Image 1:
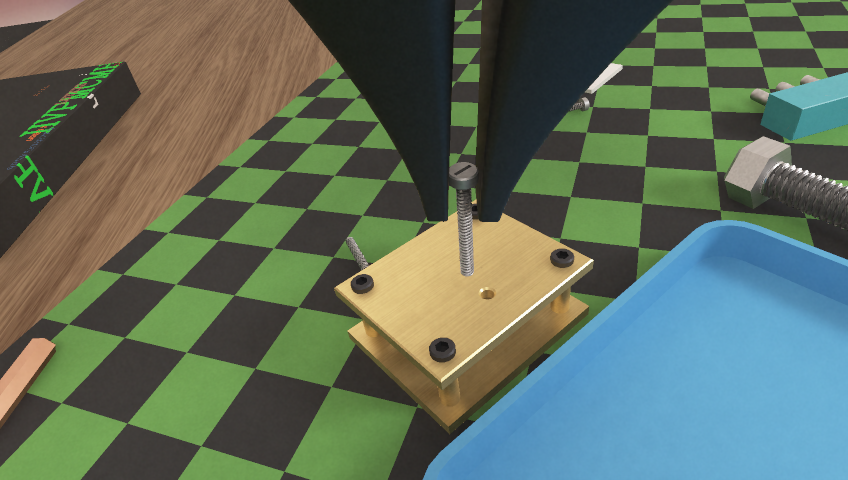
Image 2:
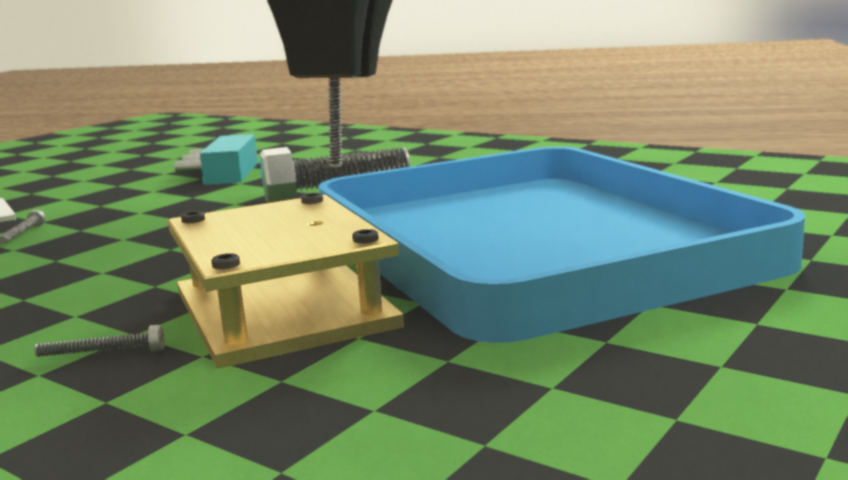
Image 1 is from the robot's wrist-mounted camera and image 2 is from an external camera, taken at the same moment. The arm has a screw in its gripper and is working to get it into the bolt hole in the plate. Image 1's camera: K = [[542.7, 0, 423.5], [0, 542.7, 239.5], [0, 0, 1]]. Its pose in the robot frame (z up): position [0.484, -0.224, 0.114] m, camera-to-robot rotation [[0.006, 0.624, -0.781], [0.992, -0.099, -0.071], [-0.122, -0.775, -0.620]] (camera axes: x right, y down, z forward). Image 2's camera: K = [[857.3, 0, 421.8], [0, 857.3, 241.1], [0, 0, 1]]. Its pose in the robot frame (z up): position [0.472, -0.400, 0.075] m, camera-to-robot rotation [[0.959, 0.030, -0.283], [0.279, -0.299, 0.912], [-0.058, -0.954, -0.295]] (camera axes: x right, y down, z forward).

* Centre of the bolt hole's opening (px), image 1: [487, 293]
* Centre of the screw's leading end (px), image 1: [467, 272]
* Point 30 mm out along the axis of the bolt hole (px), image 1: [480, 190]
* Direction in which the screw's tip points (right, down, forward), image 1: [0.08, 0.74, 0.67]
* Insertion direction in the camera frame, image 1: [0.12, 0.77, 0.62]
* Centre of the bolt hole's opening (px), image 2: [315, 223]
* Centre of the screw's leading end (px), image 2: [335, 165]
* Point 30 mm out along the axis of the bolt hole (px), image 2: [302, 97]
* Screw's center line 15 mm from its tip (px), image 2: [334, 98]
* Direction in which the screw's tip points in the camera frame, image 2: [-0.01, 0.96, 0.28]
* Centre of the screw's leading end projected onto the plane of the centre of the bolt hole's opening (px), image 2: [341, 229]
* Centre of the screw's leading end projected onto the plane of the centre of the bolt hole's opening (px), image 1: [471, 320]
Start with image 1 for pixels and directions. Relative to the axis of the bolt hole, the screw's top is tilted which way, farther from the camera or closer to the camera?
Closer
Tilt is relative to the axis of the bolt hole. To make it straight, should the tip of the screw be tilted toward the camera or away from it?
The tip should be tilted 4° toward the camera.
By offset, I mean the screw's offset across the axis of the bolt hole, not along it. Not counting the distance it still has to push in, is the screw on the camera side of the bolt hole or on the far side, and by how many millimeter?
On the camera side, 9 mm.
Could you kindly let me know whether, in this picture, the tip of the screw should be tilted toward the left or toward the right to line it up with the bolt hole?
The tip should be tilted toward the right.
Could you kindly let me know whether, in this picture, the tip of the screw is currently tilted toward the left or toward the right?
The tip is tilted toward the left.
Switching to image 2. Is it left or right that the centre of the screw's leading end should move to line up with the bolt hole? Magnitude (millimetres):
Left, 6 mm
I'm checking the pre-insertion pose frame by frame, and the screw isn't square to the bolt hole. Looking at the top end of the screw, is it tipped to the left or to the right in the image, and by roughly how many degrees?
To the right, about 4°
